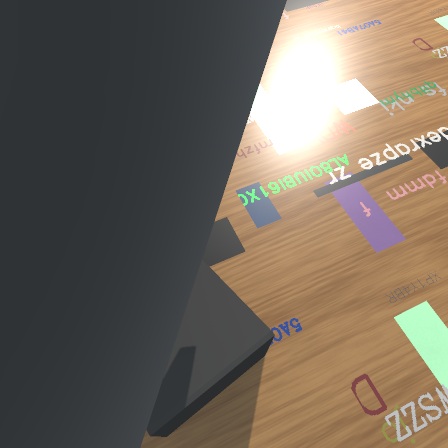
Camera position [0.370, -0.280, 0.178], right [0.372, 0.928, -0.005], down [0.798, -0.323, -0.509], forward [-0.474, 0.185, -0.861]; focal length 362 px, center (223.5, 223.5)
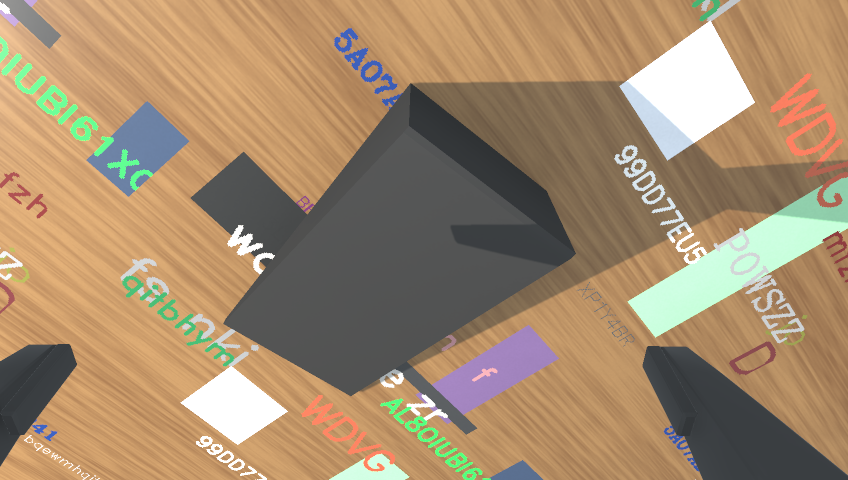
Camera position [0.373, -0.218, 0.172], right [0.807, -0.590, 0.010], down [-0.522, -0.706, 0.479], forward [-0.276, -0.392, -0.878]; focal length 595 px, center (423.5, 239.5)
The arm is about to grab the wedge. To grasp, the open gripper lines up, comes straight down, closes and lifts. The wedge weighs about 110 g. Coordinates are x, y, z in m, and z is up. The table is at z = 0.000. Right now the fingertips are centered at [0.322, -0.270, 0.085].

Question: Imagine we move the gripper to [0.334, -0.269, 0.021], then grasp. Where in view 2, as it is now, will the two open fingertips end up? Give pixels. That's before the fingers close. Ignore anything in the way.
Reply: [221, 181] and [606, 184]

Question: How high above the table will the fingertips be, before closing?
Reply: 0.021 m

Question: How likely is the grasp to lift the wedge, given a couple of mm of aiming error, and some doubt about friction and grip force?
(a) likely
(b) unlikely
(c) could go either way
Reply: b
